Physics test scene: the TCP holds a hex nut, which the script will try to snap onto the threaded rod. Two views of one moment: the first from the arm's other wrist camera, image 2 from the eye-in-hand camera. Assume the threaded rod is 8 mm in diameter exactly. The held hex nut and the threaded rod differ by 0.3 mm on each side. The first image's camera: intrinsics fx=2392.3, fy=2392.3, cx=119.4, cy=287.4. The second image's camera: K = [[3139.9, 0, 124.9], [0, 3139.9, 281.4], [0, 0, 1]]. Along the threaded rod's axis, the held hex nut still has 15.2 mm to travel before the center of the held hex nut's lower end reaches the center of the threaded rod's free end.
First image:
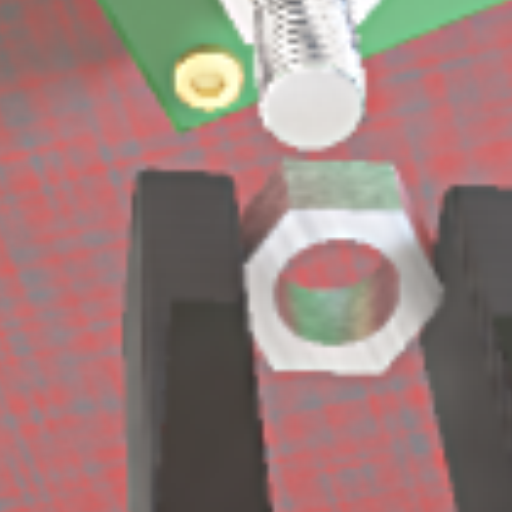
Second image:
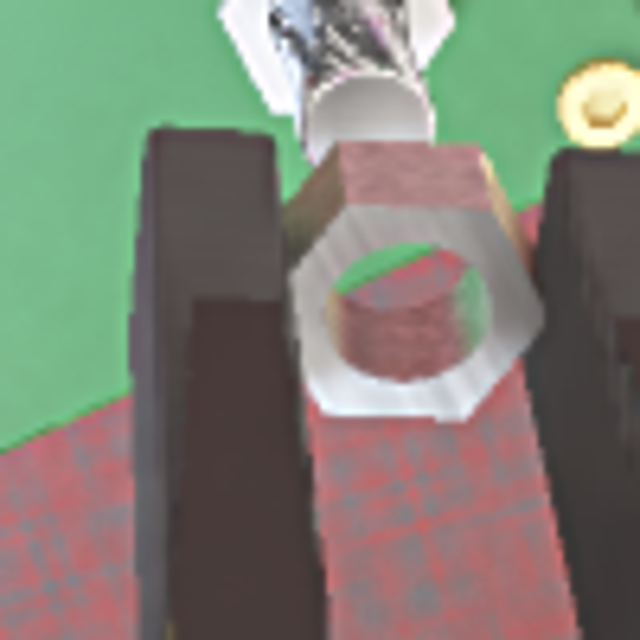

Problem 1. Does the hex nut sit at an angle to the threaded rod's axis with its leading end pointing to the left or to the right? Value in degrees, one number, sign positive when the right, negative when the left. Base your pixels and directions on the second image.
+3
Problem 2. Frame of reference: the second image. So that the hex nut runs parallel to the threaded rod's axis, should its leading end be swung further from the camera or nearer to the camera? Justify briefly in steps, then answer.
If it were straight, the hex nut would be seen about 26° from end-on
It's seen about 33° from end-on
Its rear end leans 33 - 26 = 7° further from the camera, so its leading end points nearer to the camera
Answer: Further
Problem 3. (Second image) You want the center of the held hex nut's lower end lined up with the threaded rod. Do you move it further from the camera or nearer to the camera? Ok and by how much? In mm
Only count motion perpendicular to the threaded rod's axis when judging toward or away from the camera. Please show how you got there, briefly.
The second image: leading end at [395, 243], threaded rod at [367, 131]
The first image: leading end at [327, 239], threaded rod at [313, 109]
Let g be the gap along the axis, d the offset away from the second image's camera, and s the offset to the right in the second image
s ≈ -0.1 mm
In the second image it looks 6.1 mm out along the axis: 0.41 g + 0.91 d = 6.1
In the first image it looks 9.0 mm out along the axis: 0.59 g - 0.8 d + 0.1 s = 9.0
Solving: g = 15.1 mm, d = -0.1 mm
Answer: Further, 0.1 mm
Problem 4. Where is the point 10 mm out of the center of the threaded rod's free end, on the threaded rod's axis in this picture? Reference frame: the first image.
[321, 191]
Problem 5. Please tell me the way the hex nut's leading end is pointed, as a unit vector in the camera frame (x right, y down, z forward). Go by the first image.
[-0.02, -0.54, 0.84]
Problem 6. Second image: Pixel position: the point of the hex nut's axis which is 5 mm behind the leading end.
[404, 294]
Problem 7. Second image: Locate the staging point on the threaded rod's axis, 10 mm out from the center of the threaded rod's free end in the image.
[386, 204]
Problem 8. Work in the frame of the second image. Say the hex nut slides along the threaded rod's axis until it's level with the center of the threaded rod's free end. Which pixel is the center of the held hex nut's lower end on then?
[365, 129]
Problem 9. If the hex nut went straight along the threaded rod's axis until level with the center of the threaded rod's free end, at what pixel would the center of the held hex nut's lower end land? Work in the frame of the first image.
[314, 111]
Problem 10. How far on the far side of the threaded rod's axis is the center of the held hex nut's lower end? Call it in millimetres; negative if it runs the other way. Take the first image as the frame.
+0.2
